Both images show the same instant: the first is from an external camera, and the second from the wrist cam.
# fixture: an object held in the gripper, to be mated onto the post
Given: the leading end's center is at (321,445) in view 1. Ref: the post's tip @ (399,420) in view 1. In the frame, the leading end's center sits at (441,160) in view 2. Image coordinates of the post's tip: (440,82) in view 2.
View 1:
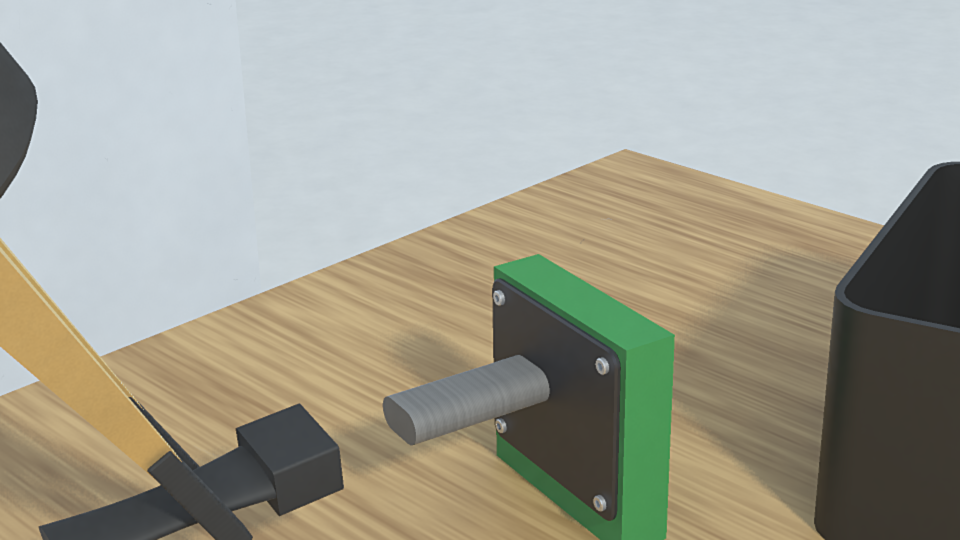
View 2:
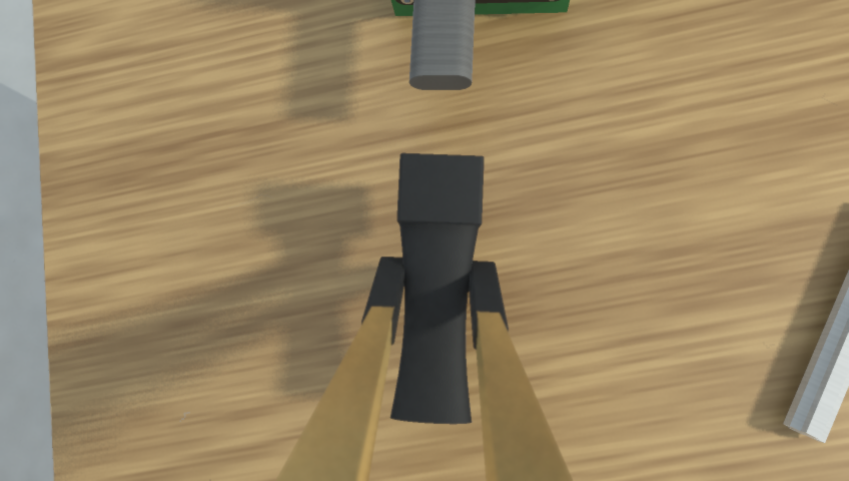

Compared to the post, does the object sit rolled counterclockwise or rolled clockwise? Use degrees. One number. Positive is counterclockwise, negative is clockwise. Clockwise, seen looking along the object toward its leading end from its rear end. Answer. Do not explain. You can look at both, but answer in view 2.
-5

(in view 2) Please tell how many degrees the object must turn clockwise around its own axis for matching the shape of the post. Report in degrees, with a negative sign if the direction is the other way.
-5
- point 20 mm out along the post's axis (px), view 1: (337,441)
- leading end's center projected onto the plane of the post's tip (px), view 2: (445,81)

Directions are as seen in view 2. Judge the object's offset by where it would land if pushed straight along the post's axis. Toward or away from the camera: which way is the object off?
Toward the camera

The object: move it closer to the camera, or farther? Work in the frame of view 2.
Farther
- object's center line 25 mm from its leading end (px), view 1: (239,479)
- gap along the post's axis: 25.6 mm

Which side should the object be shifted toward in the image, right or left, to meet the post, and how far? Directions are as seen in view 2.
Left, 1.6 mm

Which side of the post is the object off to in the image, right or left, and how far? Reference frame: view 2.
Right, 1.6 mm
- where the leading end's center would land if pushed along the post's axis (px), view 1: (401,419)
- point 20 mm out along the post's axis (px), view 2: (437,144)
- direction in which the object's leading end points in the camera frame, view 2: [0.05, -1.00, 0.09]

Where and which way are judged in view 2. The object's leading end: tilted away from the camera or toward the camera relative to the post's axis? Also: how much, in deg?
5° toward

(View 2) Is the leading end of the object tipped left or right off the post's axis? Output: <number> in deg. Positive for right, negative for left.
0
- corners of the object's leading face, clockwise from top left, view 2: (399,152), (484,155), (480,167), (402,164)
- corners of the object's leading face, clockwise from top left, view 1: (299,401), (339,446), (344,490), (304,444)
